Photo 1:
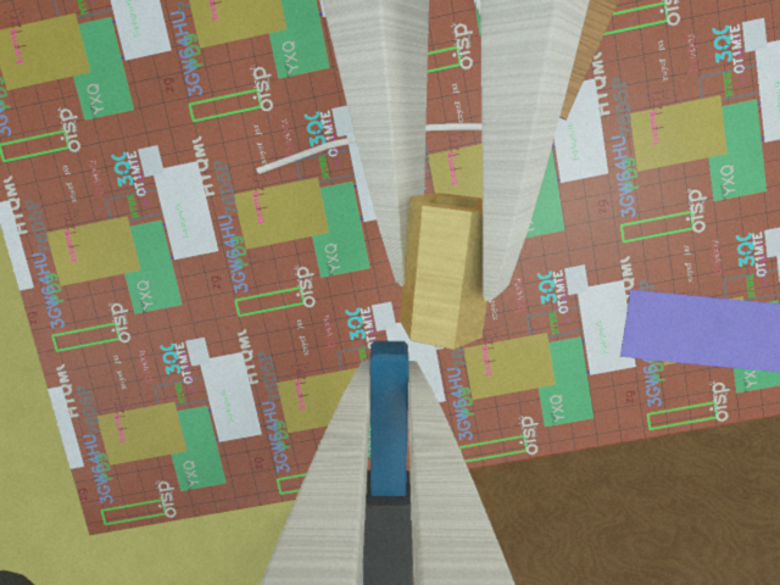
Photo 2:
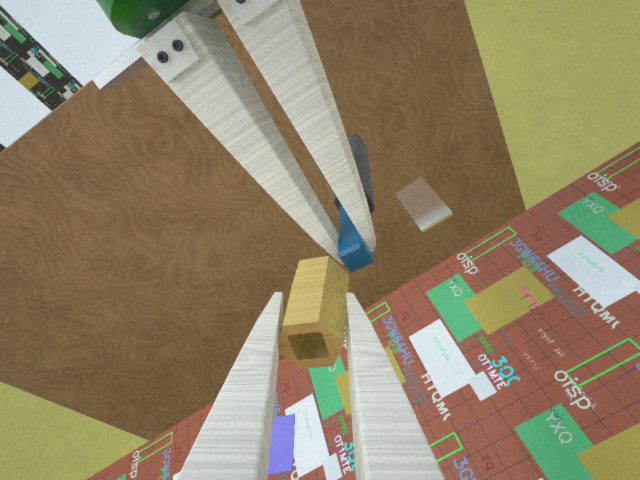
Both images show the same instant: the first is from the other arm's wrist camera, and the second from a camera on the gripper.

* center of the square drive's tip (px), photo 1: (389, 347)
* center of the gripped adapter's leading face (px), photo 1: (439, 330)
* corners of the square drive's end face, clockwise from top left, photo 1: (373, 339), (405, 340), (405, 355), (372, 355)
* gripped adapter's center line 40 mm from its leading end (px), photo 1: (454, 204)
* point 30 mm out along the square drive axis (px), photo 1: (390, 260)
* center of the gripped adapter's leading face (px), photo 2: (320, 278)
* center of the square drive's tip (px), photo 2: (355, 259)
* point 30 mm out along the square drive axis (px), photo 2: (356, 301)
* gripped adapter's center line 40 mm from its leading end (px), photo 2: (309, 344)
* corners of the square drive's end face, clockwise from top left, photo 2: (339, 256), (360, 246), (371, 263), (351, 272)
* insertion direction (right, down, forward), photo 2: [0.06, -0.50, 0.86]
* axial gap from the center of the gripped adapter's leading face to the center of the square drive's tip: 8.3 mm
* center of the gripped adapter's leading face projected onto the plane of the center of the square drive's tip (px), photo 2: (321, 267)
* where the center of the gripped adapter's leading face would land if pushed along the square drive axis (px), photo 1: (438, 353)
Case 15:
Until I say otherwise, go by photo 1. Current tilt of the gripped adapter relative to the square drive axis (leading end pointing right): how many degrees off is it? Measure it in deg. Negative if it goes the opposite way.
-3
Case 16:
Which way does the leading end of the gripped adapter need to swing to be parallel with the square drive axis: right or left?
right
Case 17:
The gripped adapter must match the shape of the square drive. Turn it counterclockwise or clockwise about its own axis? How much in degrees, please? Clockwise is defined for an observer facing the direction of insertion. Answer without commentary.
counterclockwise, 17°
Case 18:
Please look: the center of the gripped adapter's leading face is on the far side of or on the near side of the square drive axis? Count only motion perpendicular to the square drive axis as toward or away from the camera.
near side
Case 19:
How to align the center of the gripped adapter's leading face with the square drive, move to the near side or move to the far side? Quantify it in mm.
far side, 3.0 mm
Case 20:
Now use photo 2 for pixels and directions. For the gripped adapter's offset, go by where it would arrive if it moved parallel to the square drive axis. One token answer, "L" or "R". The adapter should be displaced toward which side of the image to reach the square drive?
R
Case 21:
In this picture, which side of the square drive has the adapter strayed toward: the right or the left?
It has strayed toward the left.
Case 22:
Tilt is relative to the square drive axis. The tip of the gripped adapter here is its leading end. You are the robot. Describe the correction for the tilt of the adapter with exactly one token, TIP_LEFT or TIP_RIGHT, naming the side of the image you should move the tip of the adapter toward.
TIP_LEFT
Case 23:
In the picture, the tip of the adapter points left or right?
right
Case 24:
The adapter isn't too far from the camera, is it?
Yes, it is.
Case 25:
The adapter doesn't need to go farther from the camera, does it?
No, it doesn't.
